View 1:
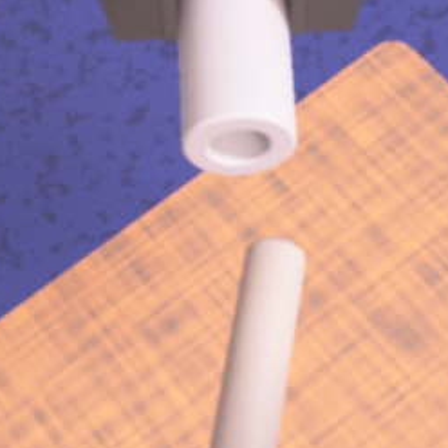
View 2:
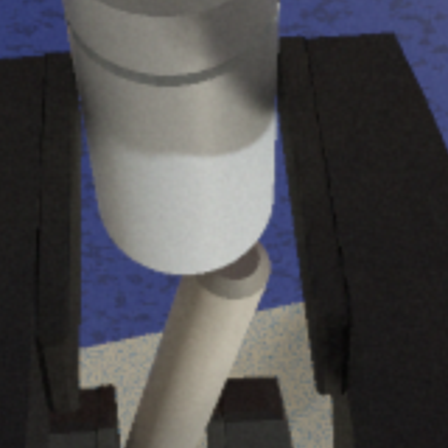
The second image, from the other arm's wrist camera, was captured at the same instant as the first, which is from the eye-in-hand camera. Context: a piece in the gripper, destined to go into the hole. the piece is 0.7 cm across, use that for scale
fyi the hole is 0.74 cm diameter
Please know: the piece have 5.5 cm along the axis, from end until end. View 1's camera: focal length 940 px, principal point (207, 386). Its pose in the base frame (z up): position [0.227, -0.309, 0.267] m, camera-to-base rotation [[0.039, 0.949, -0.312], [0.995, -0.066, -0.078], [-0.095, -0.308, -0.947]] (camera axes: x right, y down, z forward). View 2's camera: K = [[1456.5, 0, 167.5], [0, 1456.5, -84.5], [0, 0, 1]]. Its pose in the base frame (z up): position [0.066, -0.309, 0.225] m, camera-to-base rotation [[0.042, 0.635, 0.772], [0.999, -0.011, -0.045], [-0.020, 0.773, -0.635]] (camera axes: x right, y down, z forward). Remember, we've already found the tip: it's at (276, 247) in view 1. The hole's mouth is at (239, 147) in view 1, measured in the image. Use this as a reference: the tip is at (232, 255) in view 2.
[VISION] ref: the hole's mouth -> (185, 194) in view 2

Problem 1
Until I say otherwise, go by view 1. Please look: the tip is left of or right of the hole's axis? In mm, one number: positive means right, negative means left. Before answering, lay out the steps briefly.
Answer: Tip at (276, 247), hole at (239, 147)
Gap along the axis ≈ 12.8 mm
Pushed straight in, it lands at (269, 148)
Its miss has a component of 30.2 px right
Scale that way ≈ 8.48 px/mm
Offset = 30.2 / 8.48 = 3.6 mm
So: +3.6

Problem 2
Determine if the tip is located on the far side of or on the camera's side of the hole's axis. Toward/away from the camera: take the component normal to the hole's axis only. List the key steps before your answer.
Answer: View 1: tip at (276, 247), hole at (239, 147)
View 2: tip at (232, 255), hole at (185, 194)
Let g be the gap along the axis, d the offset away from view 1's camera, and s the offset to the right in view 1
s ≈ 3.6 mm
In view 1 it looks 11.3 mm out along the axis: 0.86 g + 0.51 d - 0.01 s = 11.3
In view 2 it looks 5.3 mm out along the axis: 0.45 g - 0.89 d + 0.06 s = 5.3
Solving: g = 12.7 mm, d = 0.7 mm
So: far side

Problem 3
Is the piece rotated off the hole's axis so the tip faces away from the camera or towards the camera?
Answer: away

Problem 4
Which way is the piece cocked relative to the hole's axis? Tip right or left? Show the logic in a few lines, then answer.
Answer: Tip at (276, 247)
20 mm back along its center line: (249, 408)
If it were straight, that would be at (288, 416)
The difference has a component of 38.3 px left
At about 9.31 px/mm, that's 38.3 / 9.31 = 4.1 mm
Its tail end leans asin(4.1 / 20) = 12° that way, so its tip points right
So: right
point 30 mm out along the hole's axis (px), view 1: (253, 392)
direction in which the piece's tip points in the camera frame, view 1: [0.17, -0.91, 0.37]
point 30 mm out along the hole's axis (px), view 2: (196, 342)
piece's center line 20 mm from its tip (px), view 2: (190, 366)
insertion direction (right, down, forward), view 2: [-0.04, -0.61, -0.79]
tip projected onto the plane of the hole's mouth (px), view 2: (231, 184)

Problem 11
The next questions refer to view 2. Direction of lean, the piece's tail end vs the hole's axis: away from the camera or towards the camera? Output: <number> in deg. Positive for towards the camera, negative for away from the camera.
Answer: +6

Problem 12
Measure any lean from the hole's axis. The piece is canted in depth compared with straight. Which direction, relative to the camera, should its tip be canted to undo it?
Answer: Toward the camera
